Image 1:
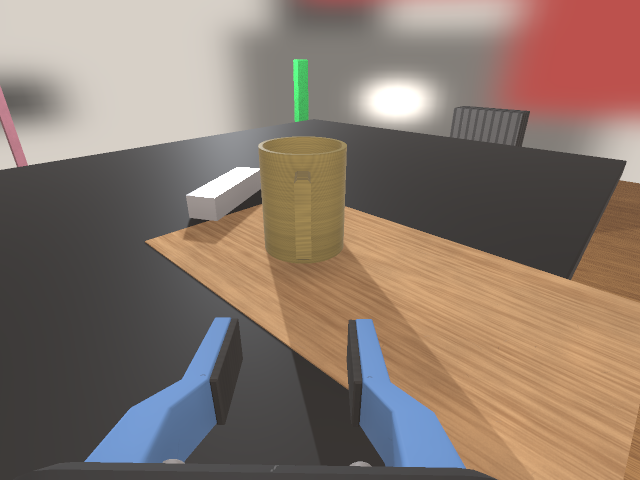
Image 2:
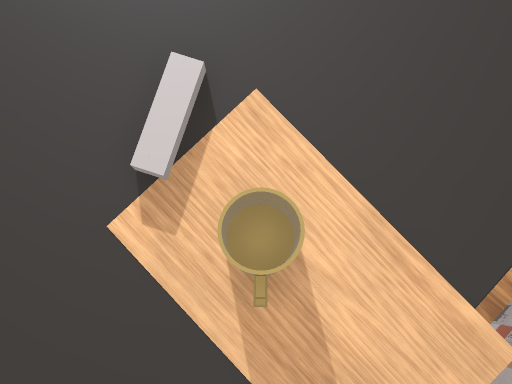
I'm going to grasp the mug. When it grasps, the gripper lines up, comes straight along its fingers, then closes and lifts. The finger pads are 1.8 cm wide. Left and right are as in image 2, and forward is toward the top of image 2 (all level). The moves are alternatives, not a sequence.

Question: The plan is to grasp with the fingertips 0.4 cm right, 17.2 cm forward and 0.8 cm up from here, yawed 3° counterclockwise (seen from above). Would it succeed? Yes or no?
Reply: Yes

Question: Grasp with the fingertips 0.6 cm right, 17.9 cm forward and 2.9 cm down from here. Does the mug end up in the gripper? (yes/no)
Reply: yes

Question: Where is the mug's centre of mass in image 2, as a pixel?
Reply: (260, 242)

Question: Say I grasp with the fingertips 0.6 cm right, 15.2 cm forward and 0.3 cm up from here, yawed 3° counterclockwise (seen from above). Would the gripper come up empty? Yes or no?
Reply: Yes

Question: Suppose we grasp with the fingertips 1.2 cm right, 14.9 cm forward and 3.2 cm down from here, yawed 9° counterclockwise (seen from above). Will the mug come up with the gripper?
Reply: No.
